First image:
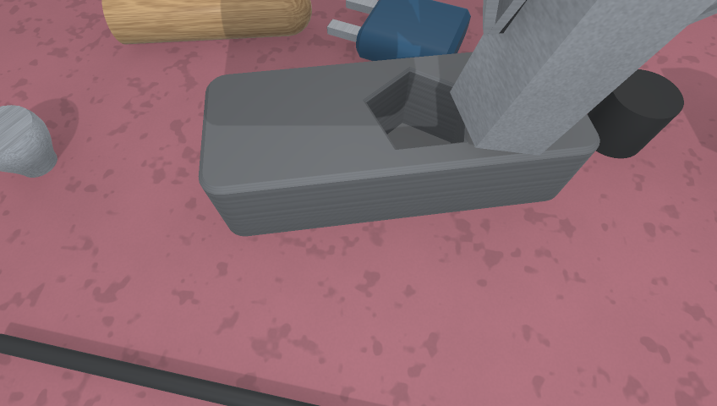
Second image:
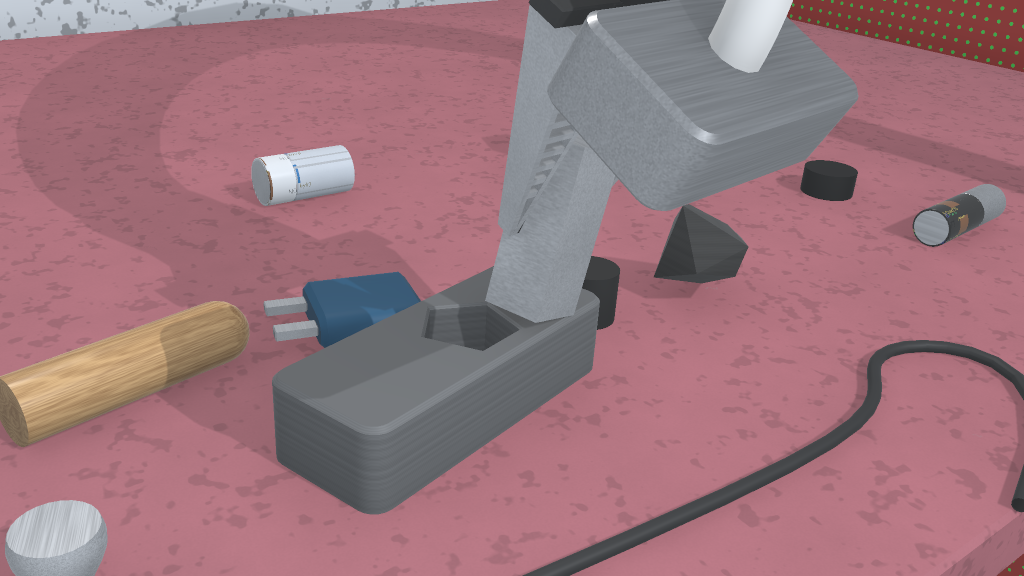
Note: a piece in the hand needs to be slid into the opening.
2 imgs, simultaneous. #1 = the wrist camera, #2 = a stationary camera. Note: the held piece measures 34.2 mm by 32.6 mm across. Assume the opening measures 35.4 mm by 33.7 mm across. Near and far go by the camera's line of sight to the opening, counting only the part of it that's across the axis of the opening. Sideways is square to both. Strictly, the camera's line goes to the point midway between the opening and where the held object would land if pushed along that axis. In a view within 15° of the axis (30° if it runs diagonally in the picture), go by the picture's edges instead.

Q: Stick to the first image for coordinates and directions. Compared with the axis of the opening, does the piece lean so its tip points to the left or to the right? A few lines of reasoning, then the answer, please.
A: Tip at (501,112)
30 mm back along its center line: (561,39)
If it were straight, that would be at (539,31)
The difference has a component of 23.6 px to the right
At about 4.13 px/mm, that's 23.6 / 4.13 = 5.7 mm
Its top leans asin(5.7 / 30) = 11° that way, so its tip points to the left
Answer: Left
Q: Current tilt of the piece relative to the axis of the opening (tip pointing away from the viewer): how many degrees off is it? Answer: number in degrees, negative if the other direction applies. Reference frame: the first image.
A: +1
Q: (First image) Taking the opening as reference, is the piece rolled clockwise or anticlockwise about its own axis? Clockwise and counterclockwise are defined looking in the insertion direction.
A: Clockwise
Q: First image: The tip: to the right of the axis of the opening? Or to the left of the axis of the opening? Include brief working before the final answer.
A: Tip at (501,112), opening at (421,108)
Gap along the axis ≈ 3.2 mm
Pushed straight in, it lands at (498,119)
Its miss has a component of 77.5 px to the right
Scale that way ≈ 3.06 px/mm
Offset = 77.5 / 3.06 = 25.3 mm
Answer: Right
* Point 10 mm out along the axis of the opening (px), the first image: (425,85)
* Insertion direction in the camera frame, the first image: [0.00, 0.49, 0.87]
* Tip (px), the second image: (527,301)
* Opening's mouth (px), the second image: (468,324)
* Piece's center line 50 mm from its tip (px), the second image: (561,175)
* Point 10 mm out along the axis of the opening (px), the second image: (469,299)
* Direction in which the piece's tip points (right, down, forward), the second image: [-0.24, 0.90, 0.38]
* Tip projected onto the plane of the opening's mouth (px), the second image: (526,309)
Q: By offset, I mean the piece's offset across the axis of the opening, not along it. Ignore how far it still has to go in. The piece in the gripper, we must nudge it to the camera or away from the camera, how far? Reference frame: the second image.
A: To the camera, 14.6 mm.
